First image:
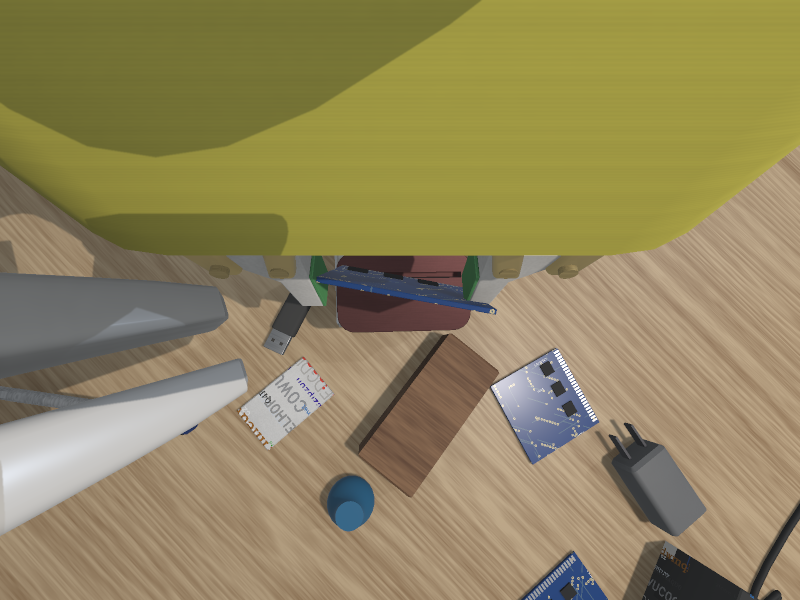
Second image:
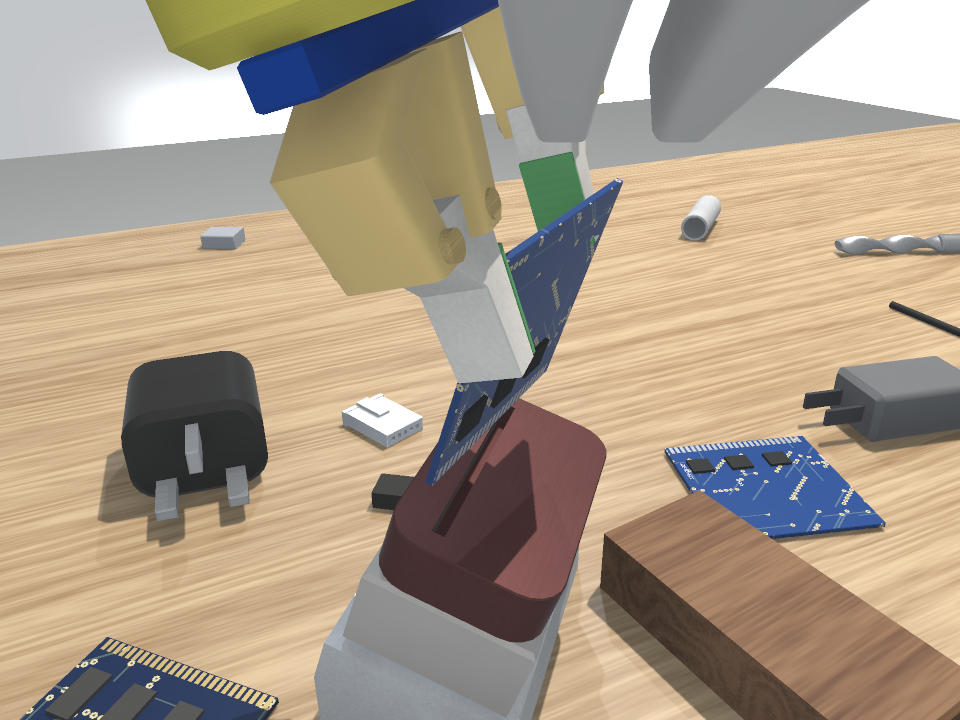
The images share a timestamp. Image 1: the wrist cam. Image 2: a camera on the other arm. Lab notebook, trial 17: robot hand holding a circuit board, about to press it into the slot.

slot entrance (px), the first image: (405, 275)
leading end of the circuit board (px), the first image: (402, 277)
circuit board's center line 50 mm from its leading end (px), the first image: (407, 295)
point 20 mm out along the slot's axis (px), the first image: (411, 279)
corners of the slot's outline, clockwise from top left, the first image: (348, 272), (461, 271), (460, 277), (348, 278)
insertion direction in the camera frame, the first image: [-0.10, -0.16, 0.98]
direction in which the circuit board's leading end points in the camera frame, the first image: [-0.02, -0.16, 0.99]
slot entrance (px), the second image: (478, 461)
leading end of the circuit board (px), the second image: (492, 420)
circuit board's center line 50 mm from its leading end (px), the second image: (566, 222)
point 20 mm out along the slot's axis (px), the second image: (504, 394)
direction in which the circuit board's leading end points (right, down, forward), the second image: [-0.26, 0.77, 0.58]
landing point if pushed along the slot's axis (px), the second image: (474, 468)
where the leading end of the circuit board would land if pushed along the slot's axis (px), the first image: (399, 274)
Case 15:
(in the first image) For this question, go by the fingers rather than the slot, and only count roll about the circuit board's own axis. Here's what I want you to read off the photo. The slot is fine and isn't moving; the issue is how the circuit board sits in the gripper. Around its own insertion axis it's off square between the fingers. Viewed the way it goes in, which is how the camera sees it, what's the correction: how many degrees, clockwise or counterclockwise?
11 degrees counterclockwise
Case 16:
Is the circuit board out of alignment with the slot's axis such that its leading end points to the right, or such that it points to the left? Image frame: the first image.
right
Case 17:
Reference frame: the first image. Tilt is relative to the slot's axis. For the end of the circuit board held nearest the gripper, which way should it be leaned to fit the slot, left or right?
right
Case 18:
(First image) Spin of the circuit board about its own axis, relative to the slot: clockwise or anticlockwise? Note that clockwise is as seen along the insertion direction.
clockwise
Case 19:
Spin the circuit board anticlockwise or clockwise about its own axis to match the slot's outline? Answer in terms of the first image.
anticlockwise
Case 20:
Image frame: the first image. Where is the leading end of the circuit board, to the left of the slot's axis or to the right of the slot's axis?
left
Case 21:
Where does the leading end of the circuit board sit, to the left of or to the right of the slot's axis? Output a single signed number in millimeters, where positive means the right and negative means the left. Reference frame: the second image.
-0.4
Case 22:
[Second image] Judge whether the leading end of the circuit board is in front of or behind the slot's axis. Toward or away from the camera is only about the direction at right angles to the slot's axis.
in front
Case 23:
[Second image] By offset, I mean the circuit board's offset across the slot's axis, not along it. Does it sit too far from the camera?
No.
